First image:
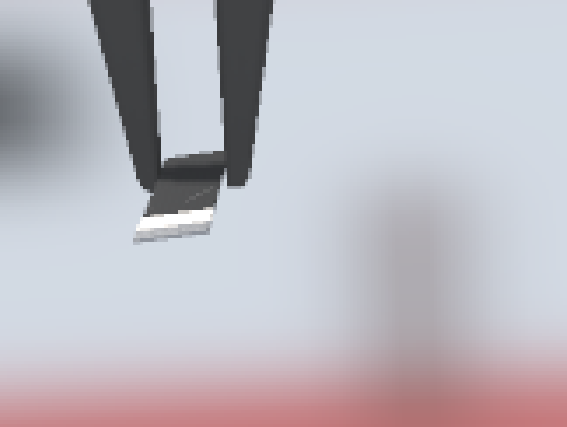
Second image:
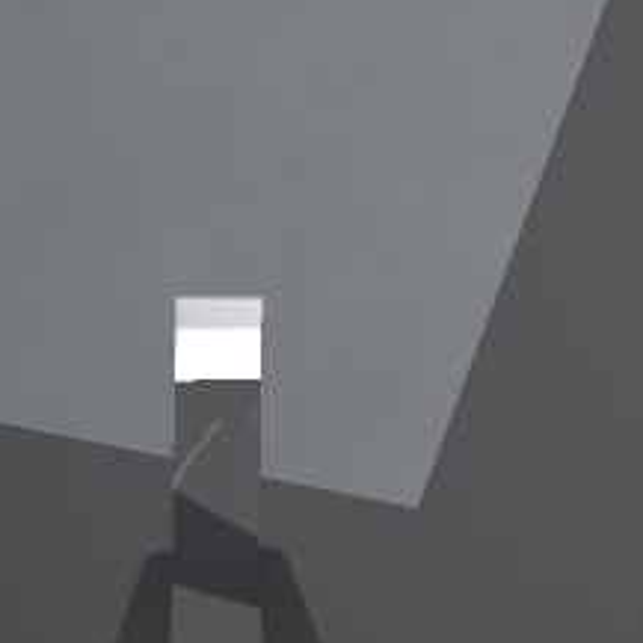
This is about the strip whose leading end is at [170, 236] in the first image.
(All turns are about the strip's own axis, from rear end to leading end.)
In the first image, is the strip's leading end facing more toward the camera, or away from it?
Toward
